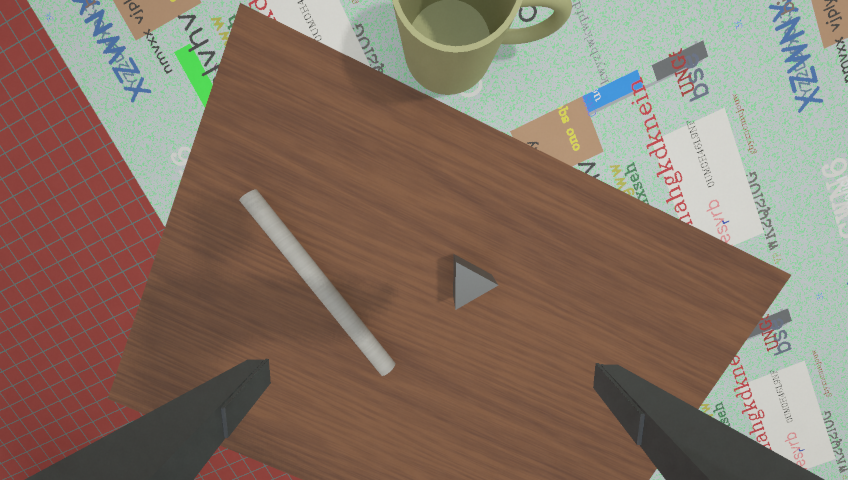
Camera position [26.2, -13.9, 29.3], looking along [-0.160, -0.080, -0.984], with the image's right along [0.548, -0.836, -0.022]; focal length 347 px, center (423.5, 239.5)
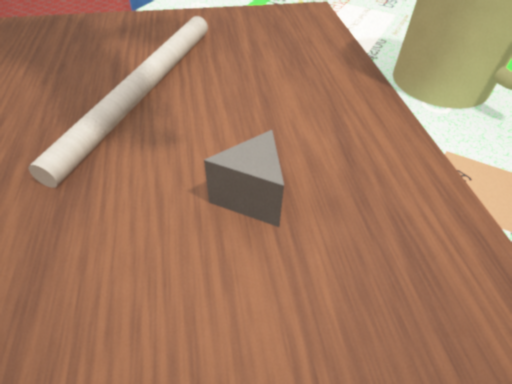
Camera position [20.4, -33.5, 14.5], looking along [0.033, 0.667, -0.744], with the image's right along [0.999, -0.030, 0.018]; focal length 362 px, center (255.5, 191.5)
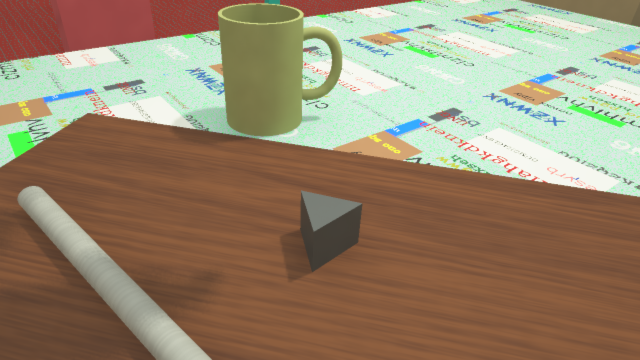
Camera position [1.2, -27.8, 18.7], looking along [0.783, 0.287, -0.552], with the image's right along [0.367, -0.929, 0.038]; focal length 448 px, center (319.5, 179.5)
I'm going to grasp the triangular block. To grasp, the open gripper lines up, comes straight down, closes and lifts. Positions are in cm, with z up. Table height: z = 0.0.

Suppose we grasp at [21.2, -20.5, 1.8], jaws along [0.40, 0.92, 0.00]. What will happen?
It's held firmly, and lifts cleanly.
